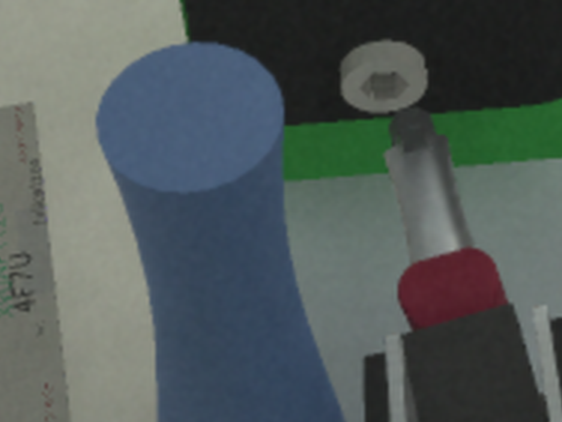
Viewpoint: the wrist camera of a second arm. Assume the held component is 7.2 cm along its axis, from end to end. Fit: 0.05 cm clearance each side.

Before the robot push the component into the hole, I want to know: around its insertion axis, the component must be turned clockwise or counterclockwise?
Clockwise

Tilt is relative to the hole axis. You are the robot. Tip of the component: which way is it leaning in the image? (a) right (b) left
b

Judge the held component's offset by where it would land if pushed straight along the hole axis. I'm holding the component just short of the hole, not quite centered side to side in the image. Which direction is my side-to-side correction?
Leftward.

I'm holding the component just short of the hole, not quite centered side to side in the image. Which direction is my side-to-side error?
Rightward.
